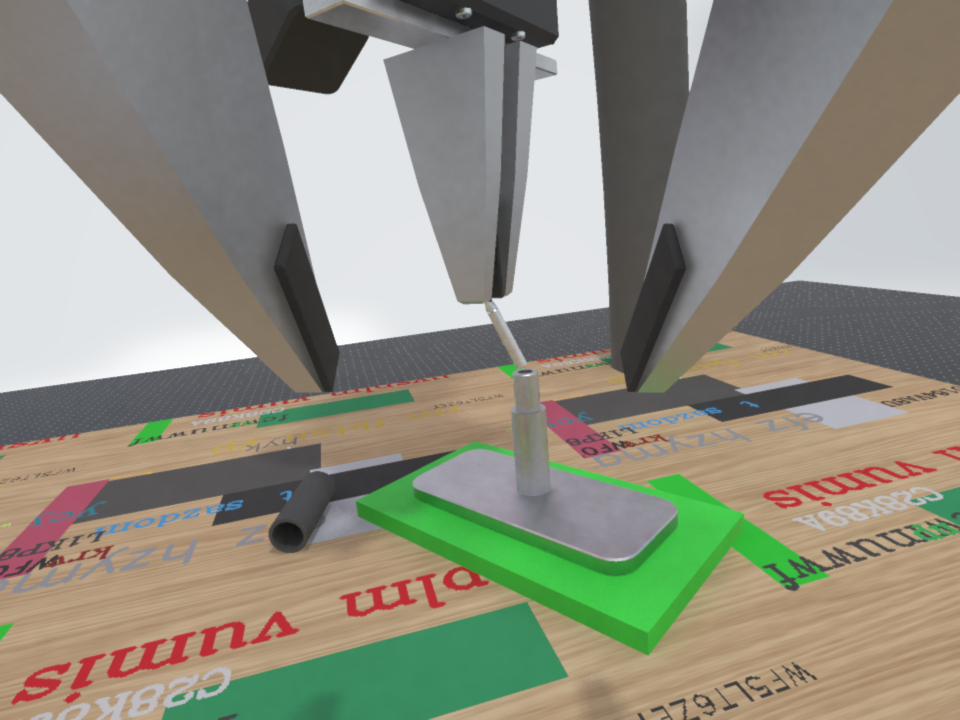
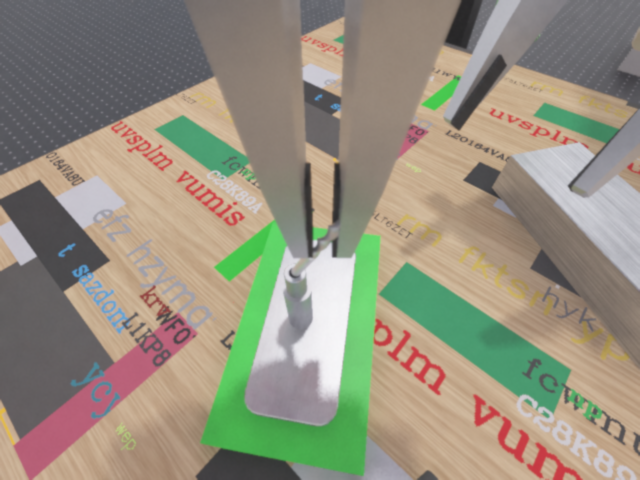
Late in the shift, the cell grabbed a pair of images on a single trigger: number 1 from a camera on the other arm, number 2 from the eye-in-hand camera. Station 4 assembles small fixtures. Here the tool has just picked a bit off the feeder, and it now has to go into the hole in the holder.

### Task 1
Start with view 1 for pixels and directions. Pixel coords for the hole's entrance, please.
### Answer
[525, 371]
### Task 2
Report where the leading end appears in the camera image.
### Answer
[522, 366]
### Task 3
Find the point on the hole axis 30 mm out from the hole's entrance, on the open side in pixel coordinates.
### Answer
[519, 298]
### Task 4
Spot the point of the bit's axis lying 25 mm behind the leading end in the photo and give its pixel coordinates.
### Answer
[493, 313]
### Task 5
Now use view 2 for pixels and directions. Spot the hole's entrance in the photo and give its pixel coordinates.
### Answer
[294, 272]
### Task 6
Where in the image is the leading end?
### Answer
[296, 271]
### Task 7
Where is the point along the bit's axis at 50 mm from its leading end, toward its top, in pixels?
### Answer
[332, 231]
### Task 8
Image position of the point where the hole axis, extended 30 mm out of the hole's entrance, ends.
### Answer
[289, 232]
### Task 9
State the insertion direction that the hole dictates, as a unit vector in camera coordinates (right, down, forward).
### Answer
[0.00, 0.60, 0.80]
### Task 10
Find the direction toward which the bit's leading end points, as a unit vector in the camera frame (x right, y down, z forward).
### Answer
[-0.30, 0.34, 0.89]
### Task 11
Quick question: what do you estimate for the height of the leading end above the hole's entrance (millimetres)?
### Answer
2.5 mm
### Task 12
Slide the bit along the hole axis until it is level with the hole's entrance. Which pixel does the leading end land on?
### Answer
[296, 274]
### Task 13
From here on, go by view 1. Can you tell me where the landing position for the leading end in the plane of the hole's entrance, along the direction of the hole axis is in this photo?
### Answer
[522, 372]
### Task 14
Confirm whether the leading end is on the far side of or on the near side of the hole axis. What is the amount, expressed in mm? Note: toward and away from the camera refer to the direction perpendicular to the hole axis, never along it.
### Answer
Near side, 0.3 mm
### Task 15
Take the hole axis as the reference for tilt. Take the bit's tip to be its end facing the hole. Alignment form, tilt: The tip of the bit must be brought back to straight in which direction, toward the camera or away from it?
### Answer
The tip must be brought back 8.3° toward the camera.
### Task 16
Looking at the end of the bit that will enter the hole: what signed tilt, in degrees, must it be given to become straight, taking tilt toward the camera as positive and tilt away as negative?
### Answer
8.3°
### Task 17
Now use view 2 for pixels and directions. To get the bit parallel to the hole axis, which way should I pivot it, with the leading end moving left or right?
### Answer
Right
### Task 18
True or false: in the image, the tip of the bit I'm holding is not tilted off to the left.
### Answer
False
